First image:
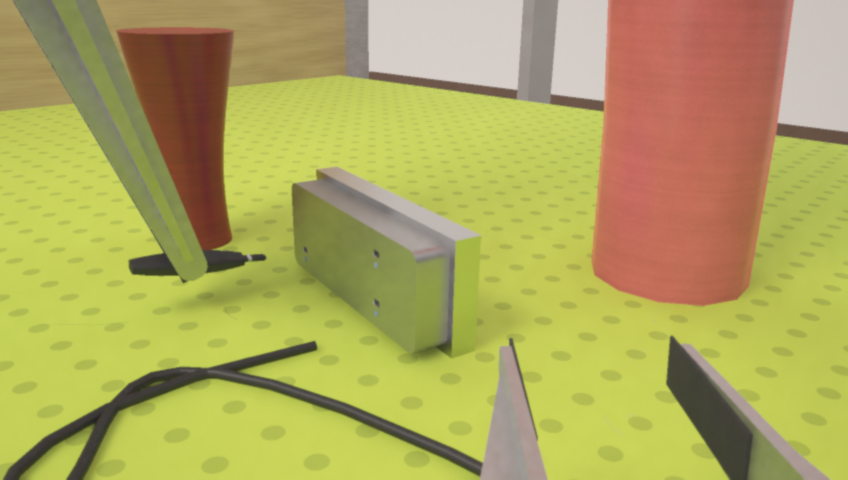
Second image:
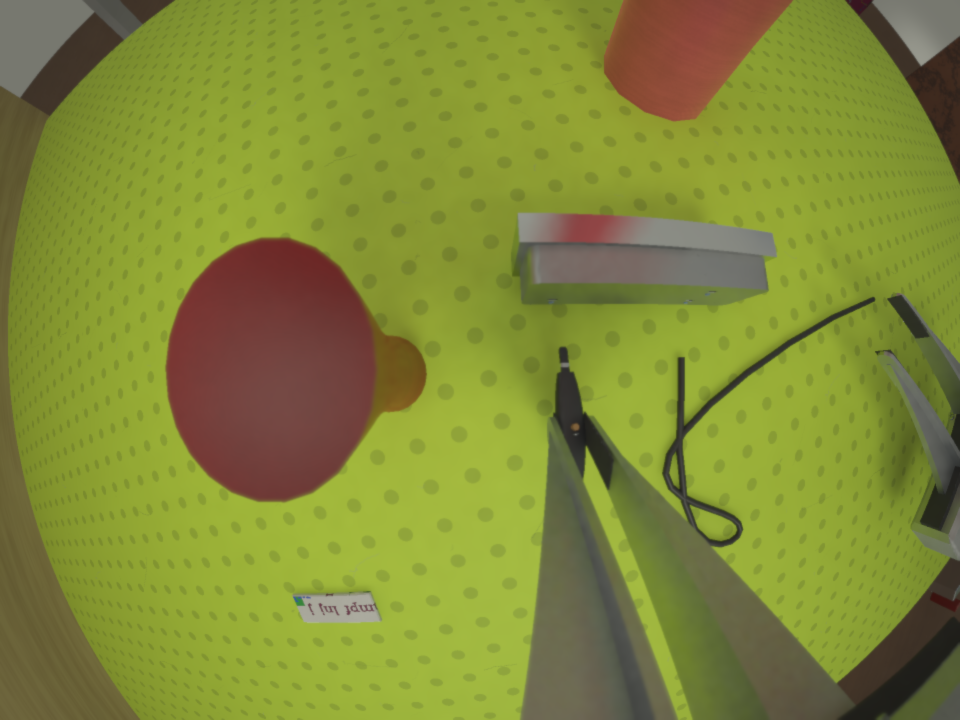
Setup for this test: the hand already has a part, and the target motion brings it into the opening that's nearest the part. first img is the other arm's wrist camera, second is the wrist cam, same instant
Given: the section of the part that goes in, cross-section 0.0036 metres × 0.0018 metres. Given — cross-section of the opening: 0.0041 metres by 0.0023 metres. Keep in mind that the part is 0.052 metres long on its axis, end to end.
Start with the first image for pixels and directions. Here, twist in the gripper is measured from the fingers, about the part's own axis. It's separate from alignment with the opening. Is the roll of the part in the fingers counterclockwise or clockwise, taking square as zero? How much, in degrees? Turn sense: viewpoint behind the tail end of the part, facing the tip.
Unclear from this view: probably between 20° clockwise and 8° counterclockwise. A closer look or another angle would help.
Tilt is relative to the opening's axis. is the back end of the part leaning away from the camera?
no
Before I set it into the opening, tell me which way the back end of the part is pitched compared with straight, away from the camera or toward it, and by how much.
Toward the camera by 5°
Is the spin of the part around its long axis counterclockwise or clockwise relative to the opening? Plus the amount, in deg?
Hard to tell from this view: probably between 27° clockwise and 1° counterclockwise. A closer look or another angle would help.
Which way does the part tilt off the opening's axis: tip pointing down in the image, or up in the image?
Down
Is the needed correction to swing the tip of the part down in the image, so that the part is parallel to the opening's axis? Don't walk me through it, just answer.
No
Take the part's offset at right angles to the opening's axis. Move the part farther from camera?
Yes
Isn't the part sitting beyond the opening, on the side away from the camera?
No
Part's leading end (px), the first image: [265, 257]
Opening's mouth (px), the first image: [305, 249]
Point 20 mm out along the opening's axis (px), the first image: [259, 258]
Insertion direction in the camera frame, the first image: [0.84, -0.18, 0.52]
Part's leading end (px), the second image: [562, 347]
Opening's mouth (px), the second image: [552, 299]
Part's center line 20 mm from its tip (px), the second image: [568, 399]
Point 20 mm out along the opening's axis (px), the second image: [555, 351]
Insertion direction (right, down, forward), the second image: [-0.03, -1.00, 0.04]
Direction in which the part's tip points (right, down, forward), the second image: [-0.07, -0.98, 0.18]
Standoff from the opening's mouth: 19 mm
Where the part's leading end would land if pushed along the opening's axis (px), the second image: [560, 299]
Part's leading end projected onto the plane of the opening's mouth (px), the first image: [307, 248]
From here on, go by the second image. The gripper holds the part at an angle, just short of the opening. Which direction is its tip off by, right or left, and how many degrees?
Left, 4 degrees
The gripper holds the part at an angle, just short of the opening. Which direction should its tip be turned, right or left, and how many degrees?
Right, 4 degrees
